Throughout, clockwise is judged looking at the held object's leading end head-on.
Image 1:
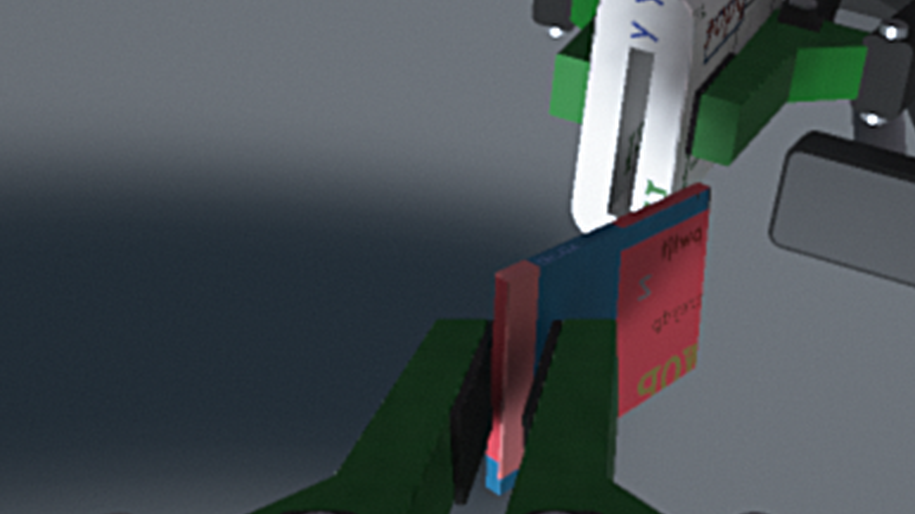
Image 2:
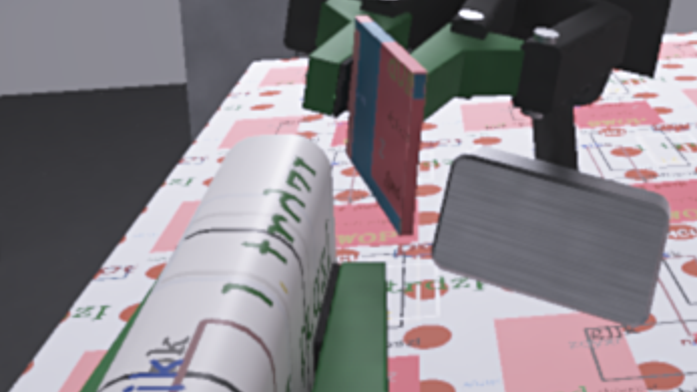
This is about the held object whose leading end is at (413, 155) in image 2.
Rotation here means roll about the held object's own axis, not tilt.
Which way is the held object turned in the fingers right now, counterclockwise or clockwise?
counterclockwise

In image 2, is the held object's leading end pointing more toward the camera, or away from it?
toward
